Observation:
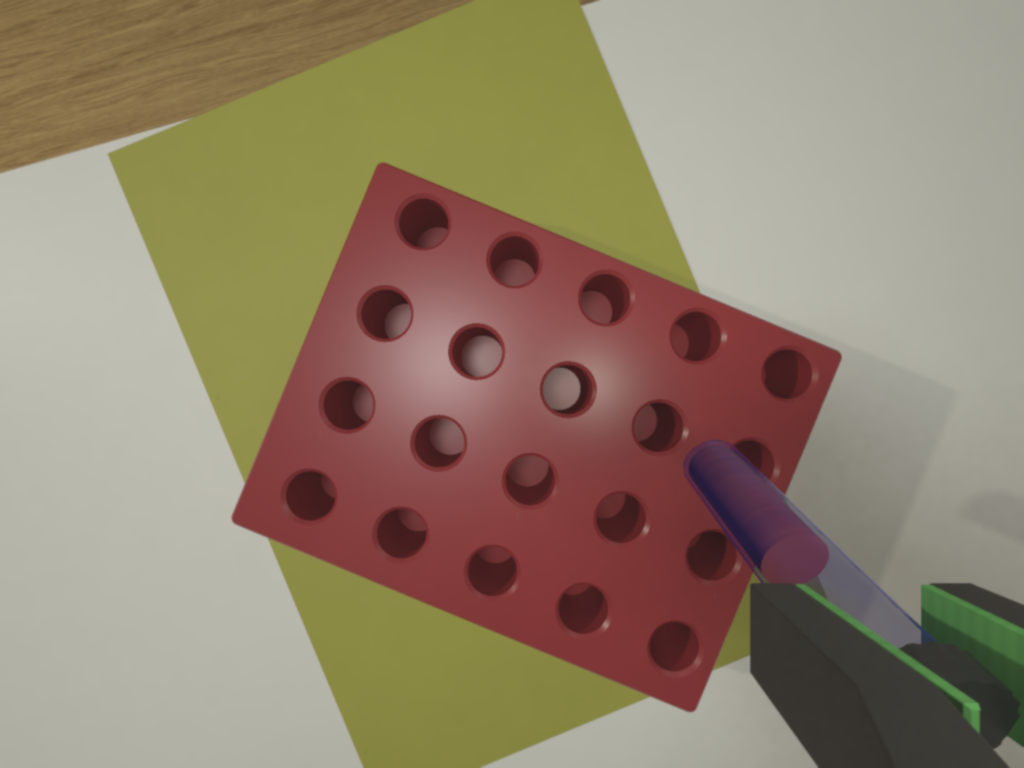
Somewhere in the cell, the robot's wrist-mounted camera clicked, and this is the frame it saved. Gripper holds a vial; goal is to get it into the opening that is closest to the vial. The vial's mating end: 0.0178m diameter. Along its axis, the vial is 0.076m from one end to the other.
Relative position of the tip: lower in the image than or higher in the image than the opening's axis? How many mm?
6.1 mm lower
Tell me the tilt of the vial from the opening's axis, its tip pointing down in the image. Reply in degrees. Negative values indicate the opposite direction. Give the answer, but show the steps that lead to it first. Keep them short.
Tip at (709, 462)
50 mm back along its center line: (819, 589)
If it were straight, that would be at (827, 510)
The difference has a component of 80.1 px down in the image
At about 4.88 px/mm, that's 80.1 / 4.88 = 16.4 mm
Its tail end leans asin(16.4 / 50) = 19° that way, so its tip points up in the image
So: -19
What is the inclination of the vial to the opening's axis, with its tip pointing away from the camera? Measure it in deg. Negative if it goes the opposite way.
-8
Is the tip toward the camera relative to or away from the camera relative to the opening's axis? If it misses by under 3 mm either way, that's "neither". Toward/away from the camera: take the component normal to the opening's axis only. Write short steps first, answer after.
Tip at (709, 462), opening at (660, 427)
Gap along the axis ≈ 38.7 mm
Pushed straight in, it lands at (665, 445)
Its miss has a component of 10.8 px away from the camera
Scale that way ≈ 2.42 px/mm
Offset = 10.8 / 2.42 = 4.5 mm
So: away
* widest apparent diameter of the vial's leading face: 52 px
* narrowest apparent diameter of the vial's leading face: 41 px
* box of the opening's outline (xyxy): [635, 402, 685, 452]
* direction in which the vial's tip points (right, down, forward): [-0.02, -0.35, 0.94]
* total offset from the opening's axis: 7.5 mm
